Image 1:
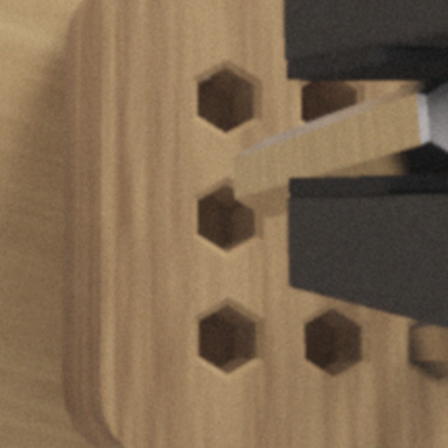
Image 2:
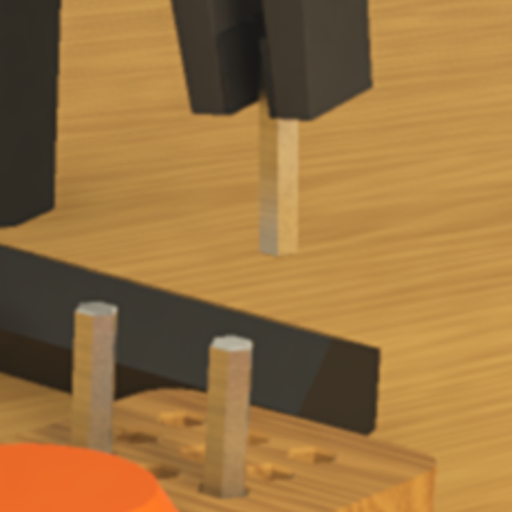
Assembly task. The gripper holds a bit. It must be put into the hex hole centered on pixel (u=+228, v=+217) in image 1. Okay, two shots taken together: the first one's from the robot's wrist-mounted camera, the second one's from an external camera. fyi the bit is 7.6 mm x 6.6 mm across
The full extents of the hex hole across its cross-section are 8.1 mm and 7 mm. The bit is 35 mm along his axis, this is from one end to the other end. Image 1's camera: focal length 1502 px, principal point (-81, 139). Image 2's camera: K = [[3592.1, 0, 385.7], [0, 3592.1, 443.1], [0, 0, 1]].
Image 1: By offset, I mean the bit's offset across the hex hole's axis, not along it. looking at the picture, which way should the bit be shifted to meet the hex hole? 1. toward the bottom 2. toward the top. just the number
1

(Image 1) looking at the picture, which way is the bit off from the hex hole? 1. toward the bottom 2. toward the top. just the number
2

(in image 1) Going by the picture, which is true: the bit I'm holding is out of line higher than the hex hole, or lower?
higher

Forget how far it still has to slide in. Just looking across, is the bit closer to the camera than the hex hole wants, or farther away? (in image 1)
closer

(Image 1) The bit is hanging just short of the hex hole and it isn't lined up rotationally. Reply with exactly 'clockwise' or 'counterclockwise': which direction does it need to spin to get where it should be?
clockwise

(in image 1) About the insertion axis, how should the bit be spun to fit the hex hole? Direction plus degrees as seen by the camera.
CW 3°

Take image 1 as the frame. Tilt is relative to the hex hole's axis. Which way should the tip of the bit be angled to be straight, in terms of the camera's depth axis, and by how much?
Away from the camera, 5°
